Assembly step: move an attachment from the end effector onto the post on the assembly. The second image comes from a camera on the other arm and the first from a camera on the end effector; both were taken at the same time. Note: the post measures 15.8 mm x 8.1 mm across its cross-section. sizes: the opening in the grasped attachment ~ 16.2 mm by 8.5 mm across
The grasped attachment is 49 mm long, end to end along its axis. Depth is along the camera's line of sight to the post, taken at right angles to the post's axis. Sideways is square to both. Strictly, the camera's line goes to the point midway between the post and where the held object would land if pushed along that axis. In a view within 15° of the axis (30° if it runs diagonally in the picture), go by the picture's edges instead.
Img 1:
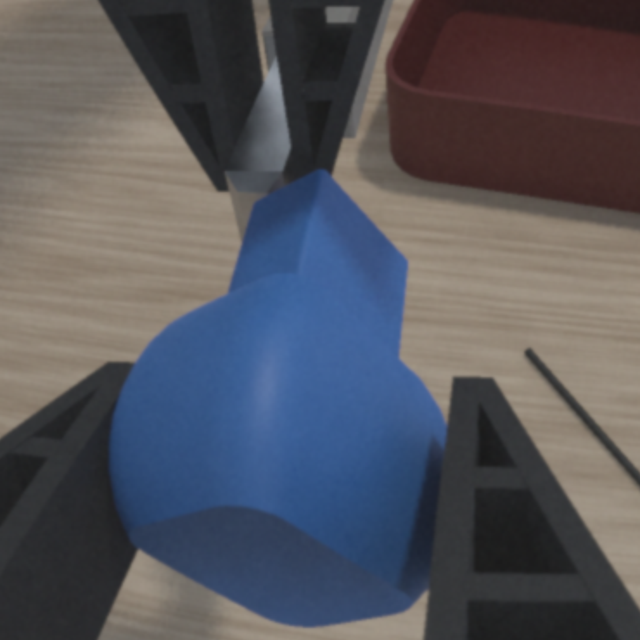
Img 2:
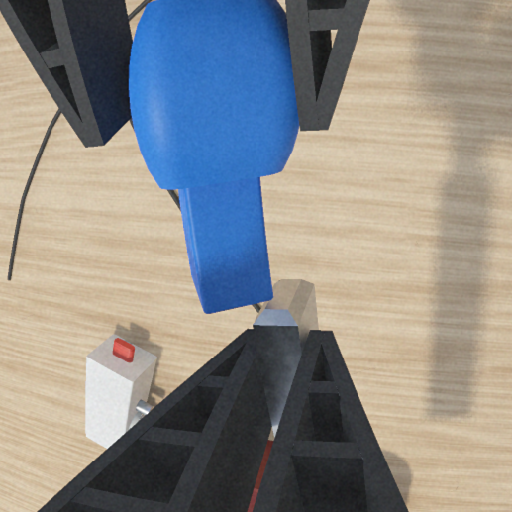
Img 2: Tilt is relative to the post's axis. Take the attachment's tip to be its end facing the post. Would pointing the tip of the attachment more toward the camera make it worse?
Yes
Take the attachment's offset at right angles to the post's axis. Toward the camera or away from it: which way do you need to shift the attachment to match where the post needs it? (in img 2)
Toward
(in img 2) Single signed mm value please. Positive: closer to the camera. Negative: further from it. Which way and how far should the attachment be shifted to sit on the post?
3.7
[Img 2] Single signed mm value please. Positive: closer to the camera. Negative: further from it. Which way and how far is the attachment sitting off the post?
-3.7
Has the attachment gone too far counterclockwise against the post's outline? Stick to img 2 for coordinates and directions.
Yes
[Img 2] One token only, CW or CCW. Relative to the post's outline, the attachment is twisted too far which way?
CCW
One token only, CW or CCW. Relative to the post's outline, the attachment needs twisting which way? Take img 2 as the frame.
CW
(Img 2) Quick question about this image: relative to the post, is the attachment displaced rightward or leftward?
It's displaced leftward.
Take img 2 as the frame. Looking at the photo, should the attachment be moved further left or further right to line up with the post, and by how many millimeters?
Further right, 9.8 mm
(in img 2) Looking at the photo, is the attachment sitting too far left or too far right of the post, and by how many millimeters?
Too far left, 9.8 mm
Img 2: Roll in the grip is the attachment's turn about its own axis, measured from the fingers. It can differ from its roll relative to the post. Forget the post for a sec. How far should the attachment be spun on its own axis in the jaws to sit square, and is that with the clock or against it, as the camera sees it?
30 degrees with the clock
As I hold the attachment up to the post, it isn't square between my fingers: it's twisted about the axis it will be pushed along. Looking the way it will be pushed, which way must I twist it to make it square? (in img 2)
Clockwise
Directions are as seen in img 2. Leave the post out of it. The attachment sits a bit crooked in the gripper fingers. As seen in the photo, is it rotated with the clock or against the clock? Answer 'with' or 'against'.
against
